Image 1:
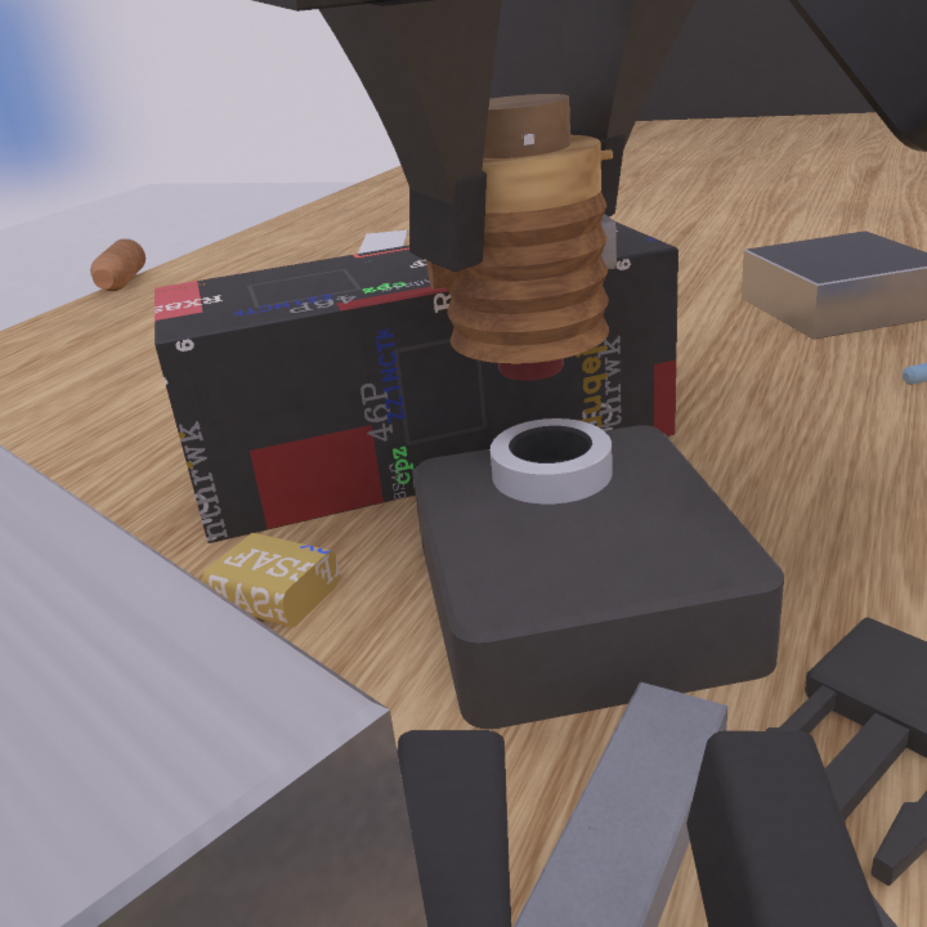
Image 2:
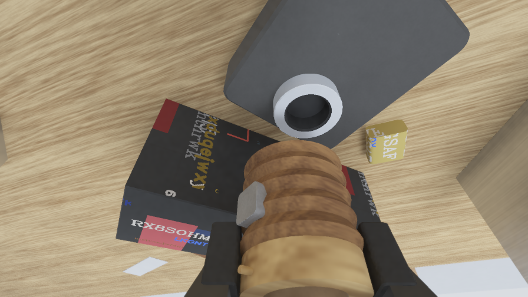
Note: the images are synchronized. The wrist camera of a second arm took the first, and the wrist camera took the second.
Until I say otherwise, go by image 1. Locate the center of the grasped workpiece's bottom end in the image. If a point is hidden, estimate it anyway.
[531, 368]
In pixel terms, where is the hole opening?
[550, 443]
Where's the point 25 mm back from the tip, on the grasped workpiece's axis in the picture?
[525, 269]
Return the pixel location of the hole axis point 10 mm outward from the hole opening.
[548, 406]
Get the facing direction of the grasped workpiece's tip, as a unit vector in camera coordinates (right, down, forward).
[0.09, 0.88, 0.46]
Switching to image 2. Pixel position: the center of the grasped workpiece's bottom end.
[290, 157]
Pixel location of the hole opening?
[307, 114]
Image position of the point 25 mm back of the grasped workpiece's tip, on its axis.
[295, 210]
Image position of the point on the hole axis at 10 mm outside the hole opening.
[310, 129]
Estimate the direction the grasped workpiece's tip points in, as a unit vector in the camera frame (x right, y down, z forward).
[0.01, -0.72, 0.69]
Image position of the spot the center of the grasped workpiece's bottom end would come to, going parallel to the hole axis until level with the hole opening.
[287, 134]
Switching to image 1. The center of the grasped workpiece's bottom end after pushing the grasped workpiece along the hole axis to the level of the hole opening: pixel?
[534, 420]
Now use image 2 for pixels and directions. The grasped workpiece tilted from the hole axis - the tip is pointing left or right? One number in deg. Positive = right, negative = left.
0.0
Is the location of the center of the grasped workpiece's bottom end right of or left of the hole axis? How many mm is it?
9.9 mm left
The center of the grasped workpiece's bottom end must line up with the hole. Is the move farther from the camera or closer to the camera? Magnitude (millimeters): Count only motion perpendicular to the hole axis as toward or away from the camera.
10.0 mm closer
